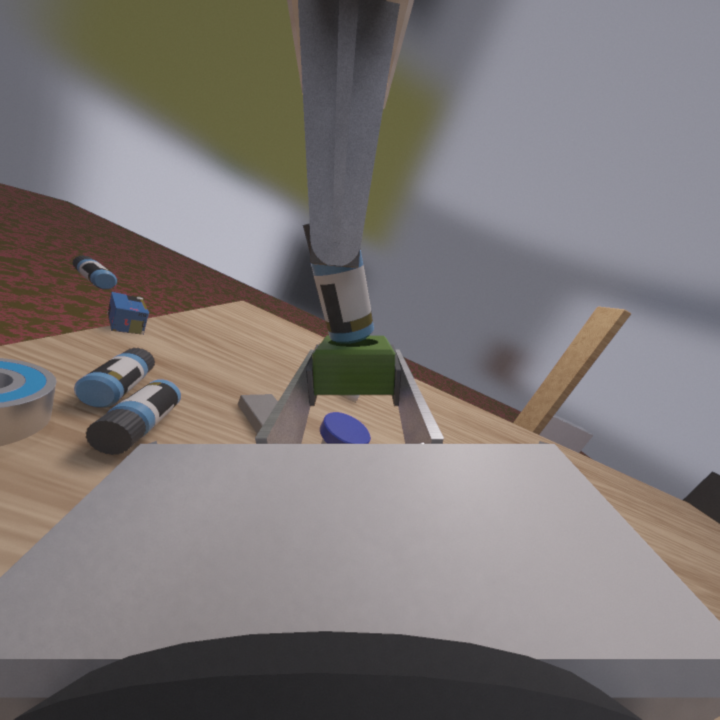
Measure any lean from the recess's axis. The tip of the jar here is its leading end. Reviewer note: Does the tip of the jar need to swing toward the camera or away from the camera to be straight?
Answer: The tip needs to swing 12° toward the camera.
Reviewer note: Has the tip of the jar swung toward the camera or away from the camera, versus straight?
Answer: The tip has swung 12° away from the camera.
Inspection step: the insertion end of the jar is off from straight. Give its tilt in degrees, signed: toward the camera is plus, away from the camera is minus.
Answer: -12°
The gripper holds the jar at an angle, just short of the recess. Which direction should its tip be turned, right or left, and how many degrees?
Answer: Left, 11 degrees
